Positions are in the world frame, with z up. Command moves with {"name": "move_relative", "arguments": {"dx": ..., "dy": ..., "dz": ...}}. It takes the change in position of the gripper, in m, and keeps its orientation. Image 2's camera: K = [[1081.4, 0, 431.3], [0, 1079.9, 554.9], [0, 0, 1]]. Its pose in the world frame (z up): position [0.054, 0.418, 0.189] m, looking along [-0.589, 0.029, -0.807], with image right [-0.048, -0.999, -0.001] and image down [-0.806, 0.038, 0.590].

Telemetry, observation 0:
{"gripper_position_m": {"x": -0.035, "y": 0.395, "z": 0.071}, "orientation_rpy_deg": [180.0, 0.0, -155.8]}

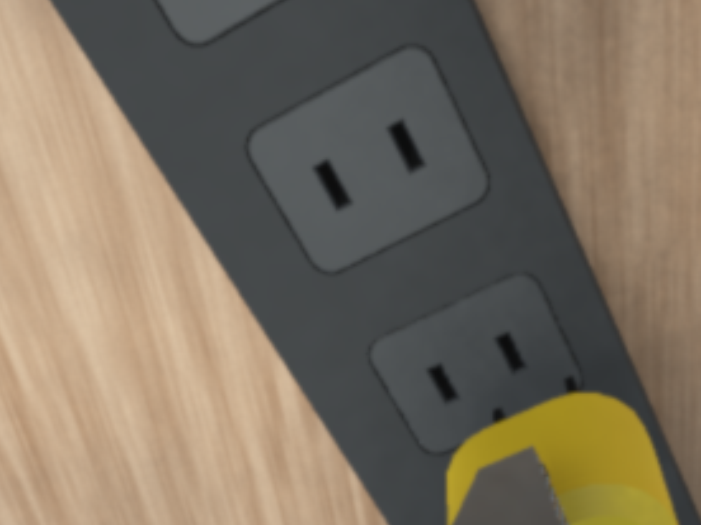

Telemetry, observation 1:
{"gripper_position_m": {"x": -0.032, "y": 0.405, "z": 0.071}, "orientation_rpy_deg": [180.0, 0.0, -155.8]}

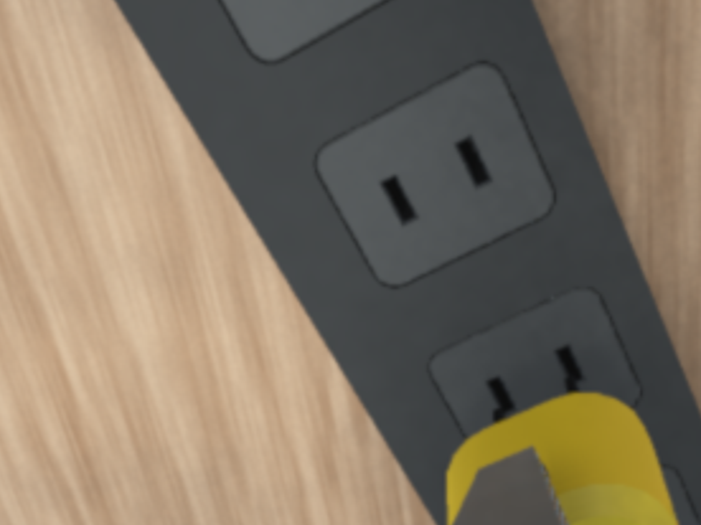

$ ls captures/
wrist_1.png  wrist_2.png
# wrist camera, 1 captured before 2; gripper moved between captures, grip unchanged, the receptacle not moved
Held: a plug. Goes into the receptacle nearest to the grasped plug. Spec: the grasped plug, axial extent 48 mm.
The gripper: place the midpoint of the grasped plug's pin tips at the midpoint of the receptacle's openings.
{"name": "move_relative", "arguments": {"dx": 0.000, "dy": 0.000, "dz": -0.009}}
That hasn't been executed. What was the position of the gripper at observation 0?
{"x": -0.035, "y": 0.395, "z": 0.071}
